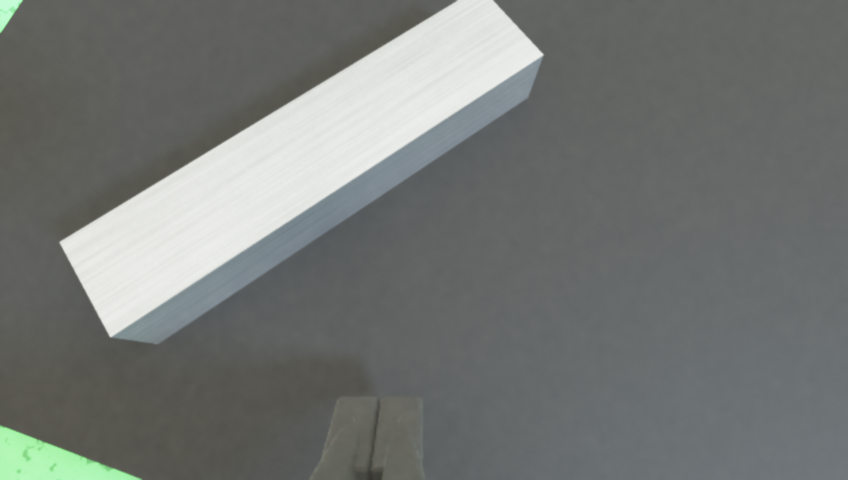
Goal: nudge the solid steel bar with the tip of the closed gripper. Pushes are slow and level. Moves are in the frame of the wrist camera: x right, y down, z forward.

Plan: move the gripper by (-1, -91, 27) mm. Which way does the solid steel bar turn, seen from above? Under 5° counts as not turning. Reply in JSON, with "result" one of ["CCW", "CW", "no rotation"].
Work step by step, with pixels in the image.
The push goes from (380, 412) to (384, 51).
In the image, it goes mostly up.
The center of mass is at (323, 160). Projected to the push's height, it's at (319, 152).
The push's line passes right of the center of mass.
Pushing up, right of the center of mass, turns it counterclockwise.
Answer: {"result": "CCW"}

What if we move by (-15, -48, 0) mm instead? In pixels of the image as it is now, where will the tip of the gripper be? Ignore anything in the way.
(313, 197)
